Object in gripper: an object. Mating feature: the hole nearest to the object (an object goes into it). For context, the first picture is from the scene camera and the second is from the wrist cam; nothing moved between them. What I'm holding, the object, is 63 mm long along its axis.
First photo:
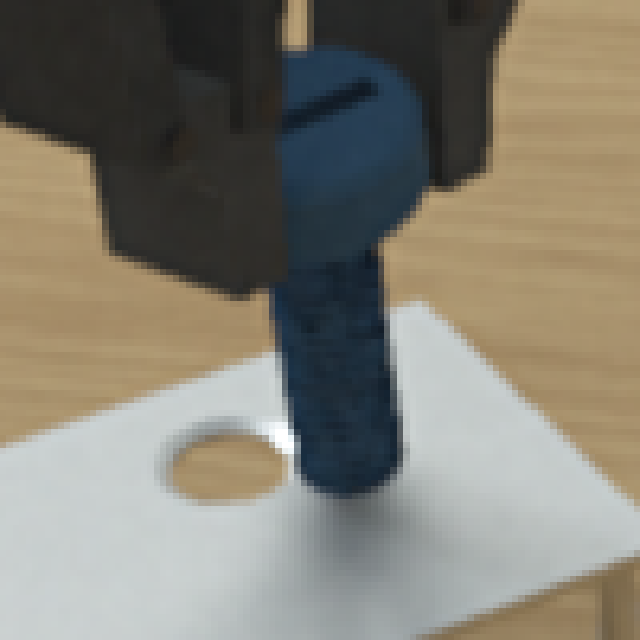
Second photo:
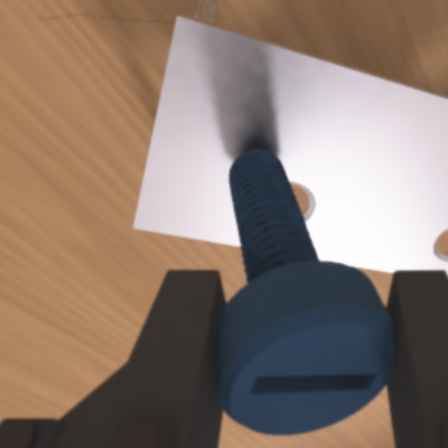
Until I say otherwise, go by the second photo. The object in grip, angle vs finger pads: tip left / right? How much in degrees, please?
left, 15 degrees

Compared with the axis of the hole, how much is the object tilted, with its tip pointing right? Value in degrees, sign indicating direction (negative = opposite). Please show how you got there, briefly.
Tip at (256, 173)
50 mm back along its center line: (297, 318)
If it were straight, that would be at (257, 341)
The difference has a component of 41.0 px right
At about 5.45 px/mm, that's 41.0 / 5.45 = 7.5 mm
Its back end leans asin(7.5 / 50) = 9° that way, so its tip points left
Answer: -9

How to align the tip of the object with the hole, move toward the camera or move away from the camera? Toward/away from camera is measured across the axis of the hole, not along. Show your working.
The second photo: tip at (256, 173), hole at (282, 206)
The first photo: tip at (349, 459), hole at (229, 460)
Let g be the gap along the axis, d the offset away from the second photo's camera, and s the offset to the right in the second photo
s ≈ -7.2 mm
In the second photo it looks -10.0 mm out along the axis: 0.69 g + 0.73 d + 0.03 s = -10.0
In the first photo it looks 16.4 mm across the axis (right is positive): -0.68 d - 0.74 s = 16.4
Solving: g = 3.0 mm, d = -16.3 mm
Answer: away

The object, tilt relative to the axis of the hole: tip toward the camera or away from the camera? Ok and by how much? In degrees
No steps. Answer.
away, 6 degrees
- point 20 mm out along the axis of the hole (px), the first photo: (216, 341)
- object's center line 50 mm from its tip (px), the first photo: (312, 190)
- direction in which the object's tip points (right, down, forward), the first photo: [0.09, 0.71, 0.69]
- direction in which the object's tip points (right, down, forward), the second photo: [-0.25, -0.47, 0.85]
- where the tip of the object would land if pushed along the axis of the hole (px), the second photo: (256, 166)
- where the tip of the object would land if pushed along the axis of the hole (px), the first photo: (351, 477)

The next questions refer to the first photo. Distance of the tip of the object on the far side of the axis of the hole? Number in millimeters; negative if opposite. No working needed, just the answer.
-6.9

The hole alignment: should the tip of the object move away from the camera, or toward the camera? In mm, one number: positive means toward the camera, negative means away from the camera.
-6.9
